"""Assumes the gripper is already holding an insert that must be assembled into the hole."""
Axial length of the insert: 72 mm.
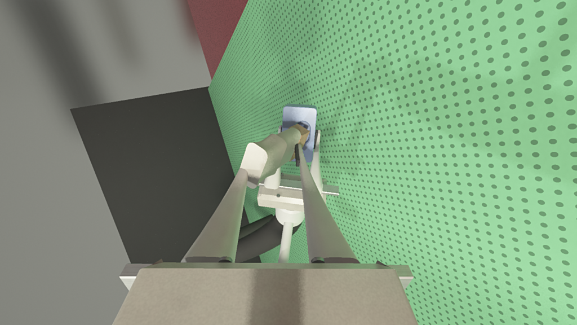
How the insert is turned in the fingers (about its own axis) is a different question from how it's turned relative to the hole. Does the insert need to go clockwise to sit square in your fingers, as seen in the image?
No

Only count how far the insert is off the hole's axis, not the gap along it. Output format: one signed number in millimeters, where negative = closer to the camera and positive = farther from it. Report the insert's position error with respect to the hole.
3.8

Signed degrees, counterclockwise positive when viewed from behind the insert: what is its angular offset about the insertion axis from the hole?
-21

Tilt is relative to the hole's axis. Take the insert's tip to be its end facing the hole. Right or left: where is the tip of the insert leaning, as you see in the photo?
right

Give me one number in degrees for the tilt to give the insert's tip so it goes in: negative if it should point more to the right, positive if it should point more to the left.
+21°

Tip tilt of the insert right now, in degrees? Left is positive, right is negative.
-21°
